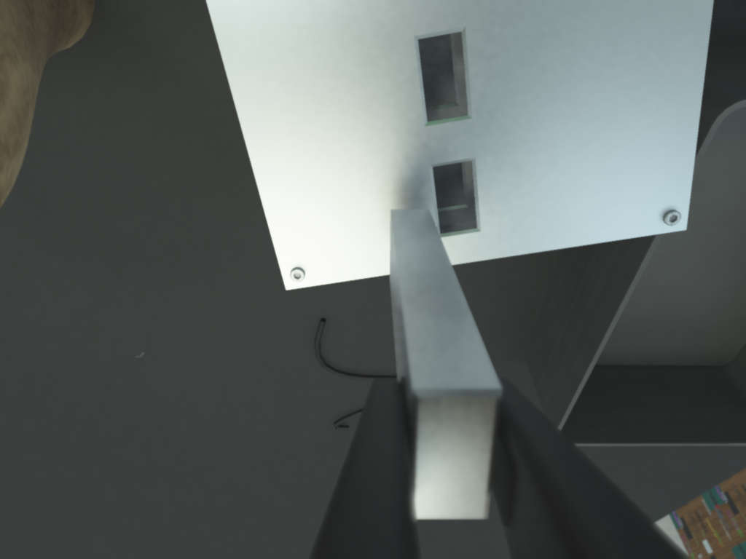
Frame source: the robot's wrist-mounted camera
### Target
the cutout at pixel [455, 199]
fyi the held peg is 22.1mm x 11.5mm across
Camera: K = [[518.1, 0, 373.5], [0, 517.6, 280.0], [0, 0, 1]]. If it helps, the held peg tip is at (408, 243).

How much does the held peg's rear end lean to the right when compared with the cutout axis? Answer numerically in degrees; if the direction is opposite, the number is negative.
1
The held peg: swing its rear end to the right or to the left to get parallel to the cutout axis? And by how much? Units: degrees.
Left, 1°
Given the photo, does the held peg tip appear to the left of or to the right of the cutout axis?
Left
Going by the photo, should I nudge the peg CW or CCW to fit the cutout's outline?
Nudge it 9° CCW.
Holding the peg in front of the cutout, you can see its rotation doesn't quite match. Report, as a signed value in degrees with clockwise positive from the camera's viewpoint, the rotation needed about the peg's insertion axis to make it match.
-9 degrees
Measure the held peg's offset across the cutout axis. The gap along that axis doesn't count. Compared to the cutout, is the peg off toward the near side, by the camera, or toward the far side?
Toward the far side, 5 mm.
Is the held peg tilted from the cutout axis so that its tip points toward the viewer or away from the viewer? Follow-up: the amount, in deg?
Away, 5°
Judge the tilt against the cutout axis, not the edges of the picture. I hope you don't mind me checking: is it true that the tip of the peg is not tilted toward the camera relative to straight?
Yes
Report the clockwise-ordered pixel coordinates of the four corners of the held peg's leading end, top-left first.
(393, 211), (426, 211), (423, 274), (392, 274)
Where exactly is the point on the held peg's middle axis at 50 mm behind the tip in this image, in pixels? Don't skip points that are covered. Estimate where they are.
(422, 313)
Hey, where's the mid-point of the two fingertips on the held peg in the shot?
(439, 400)
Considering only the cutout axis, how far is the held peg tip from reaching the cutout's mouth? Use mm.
13 mm
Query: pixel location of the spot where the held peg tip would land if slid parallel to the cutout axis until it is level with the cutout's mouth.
(406, 228)
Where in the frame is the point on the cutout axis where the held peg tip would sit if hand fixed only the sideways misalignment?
(462, 212)
